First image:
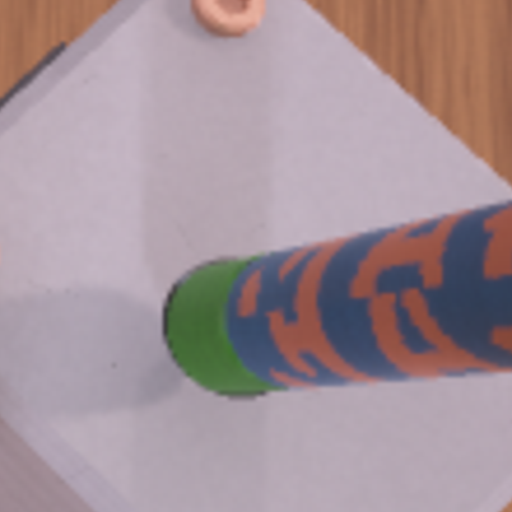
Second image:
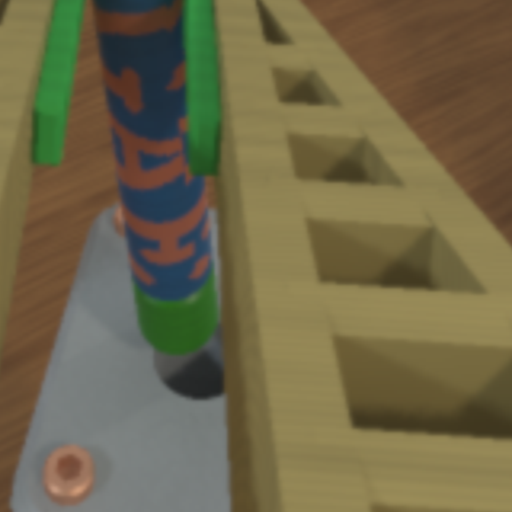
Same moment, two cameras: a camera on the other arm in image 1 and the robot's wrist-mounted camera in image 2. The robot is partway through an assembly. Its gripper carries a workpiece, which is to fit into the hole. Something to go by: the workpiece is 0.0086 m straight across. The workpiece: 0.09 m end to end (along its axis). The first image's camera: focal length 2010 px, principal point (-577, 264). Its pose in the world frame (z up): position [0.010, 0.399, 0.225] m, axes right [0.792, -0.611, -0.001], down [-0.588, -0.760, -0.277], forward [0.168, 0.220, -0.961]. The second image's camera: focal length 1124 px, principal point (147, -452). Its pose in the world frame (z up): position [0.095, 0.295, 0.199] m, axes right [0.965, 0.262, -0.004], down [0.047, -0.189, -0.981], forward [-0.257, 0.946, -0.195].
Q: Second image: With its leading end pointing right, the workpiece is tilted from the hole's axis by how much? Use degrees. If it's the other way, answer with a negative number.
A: 5
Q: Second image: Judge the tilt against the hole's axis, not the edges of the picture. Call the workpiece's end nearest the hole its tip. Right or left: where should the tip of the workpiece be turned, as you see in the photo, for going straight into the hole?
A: left
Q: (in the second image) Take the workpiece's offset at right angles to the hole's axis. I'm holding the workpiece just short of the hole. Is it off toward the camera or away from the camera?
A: It's off away from the camera.
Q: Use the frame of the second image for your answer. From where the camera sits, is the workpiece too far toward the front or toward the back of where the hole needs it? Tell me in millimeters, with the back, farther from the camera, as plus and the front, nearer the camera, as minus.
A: +1.0 mm
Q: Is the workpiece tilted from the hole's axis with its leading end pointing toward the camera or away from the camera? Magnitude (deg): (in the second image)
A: away, 10°
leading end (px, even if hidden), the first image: (223, 329)
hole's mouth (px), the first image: (234, 327)
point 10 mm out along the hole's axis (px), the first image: (295, 288)
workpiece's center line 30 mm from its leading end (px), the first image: (500, 288)
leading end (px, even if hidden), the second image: (178, 319)
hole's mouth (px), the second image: (199, 356)
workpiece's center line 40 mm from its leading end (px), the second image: (142, 25)
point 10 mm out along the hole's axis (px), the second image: (199, 275)
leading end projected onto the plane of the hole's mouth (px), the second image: (178, 346)
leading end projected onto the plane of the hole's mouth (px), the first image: (203, 341)
